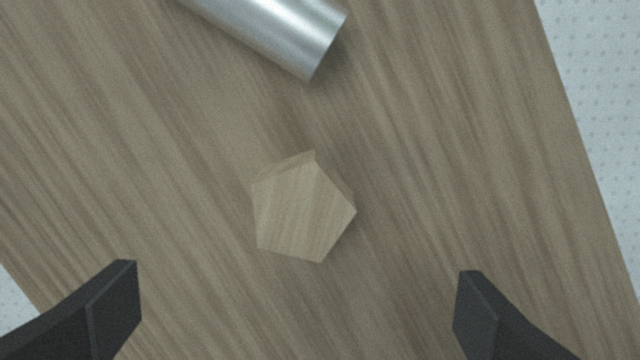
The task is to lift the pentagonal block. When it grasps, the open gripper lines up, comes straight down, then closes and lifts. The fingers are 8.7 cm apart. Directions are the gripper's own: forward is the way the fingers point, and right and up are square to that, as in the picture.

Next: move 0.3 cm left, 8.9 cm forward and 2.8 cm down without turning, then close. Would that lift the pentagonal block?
Yes.
